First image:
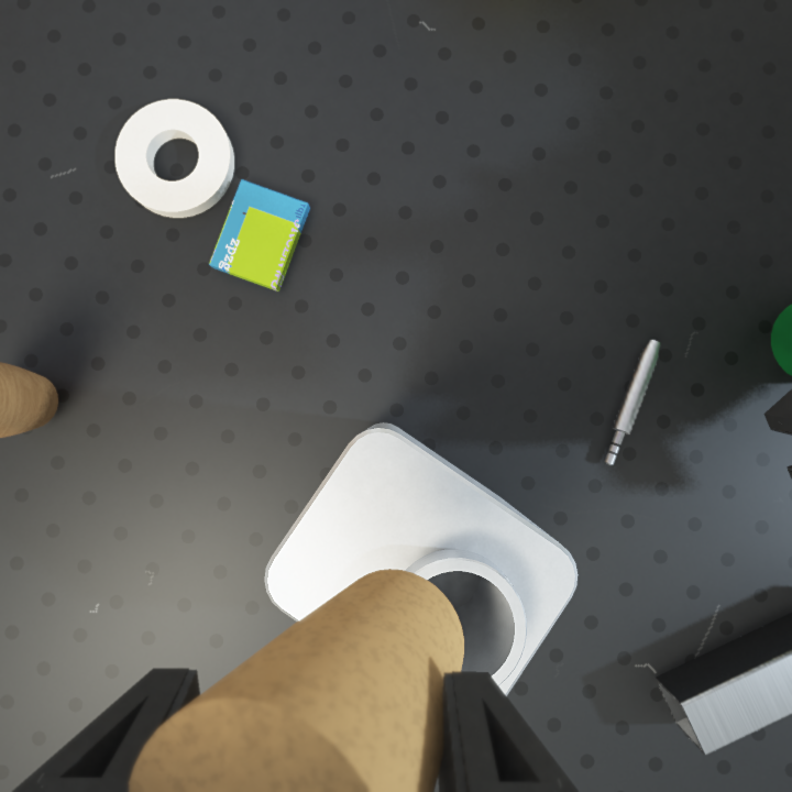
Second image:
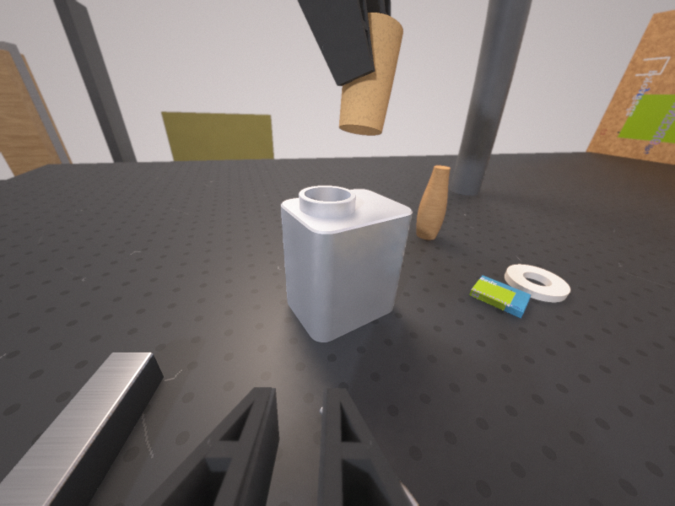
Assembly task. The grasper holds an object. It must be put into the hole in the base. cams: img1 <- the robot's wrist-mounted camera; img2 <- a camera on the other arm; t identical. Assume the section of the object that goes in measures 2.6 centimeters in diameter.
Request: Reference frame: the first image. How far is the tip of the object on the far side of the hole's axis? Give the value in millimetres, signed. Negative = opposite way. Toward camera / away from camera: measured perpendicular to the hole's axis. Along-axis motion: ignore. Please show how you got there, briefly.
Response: The first image: tip at (396, 637), hole at (457, 629)
The second image: tip at (360, 130), hole at (327, 193)
Let g be the gap along the axis, d the offset away from the first image's camera, and s the offset to the right in the first image
s ≈ -12.2 mm
In the first image it looks -1.5 mm out along the axis: 0.39 g + 0.91 d + 0.11 s = -1.5
In the second image it looks 33.9 mm out along the axis: 0.95 g + 0.07 d - 0.29 s = 33.9
Solving: g = 33.0 mm, d = -14.3 mm
=> -14.3
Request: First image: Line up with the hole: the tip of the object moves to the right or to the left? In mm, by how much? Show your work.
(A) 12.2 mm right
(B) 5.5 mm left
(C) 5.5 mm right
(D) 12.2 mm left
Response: Tip at (396, 637), hole at (457, 629)
Gap along the axis ≈ 32.8 mm
Pushed straight in, it lands at (395, 577)
Its miss has a component of 52.2 px to the left
Scale that way ≈ 4.27 px/mm
Offset = 52.2 / 4.27 = 12.2 mm
=> A
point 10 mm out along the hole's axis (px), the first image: (463, 648)
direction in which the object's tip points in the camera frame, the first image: [0.28, 0.02, 0.96]
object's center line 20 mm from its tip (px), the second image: (366, 89)
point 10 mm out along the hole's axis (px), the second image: (328, 176)
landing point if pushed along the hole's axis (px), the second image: (355, 190)
